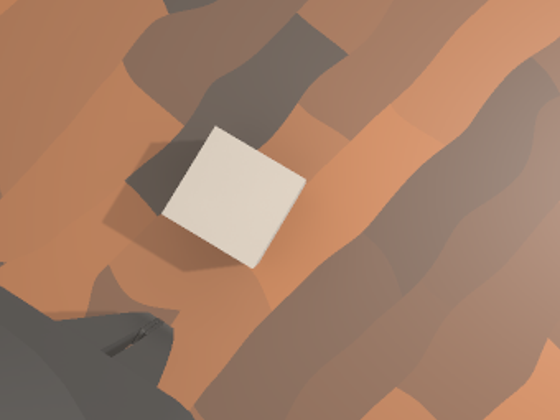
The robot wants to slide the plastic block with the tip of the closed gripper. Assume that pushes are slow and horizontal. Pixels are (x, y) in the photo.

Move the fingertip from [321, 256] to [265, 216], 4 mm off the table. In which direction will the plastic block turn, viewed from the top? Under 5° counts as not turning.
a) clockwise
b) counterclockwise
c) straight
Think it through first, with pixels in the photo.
In the photo, it goes mostly left.
The center of mass is at [238, 198].
The push's line passes through the center of mass.
Pushing left, through the center of mass, slides it with almost no turn.
Answer: c
